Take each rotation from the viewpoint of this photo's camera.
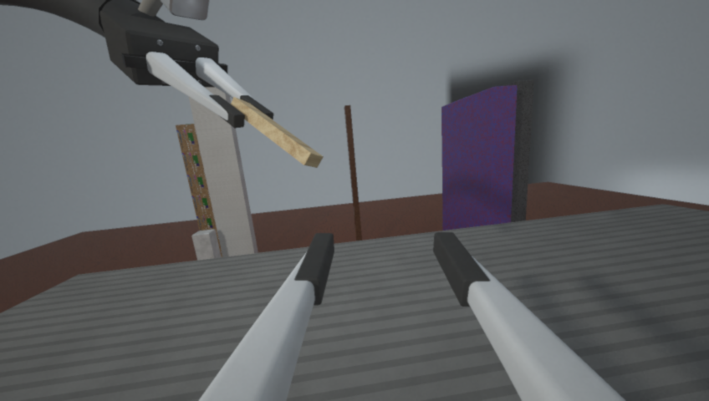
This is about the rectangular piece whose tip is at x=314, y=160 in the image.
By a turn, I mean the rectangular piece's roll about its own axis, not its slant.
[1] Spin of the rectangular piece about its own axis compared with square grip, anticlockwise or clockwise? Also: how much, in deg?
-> clockwise, 22°
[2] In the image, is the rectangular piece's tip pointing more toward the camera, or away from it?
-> toward
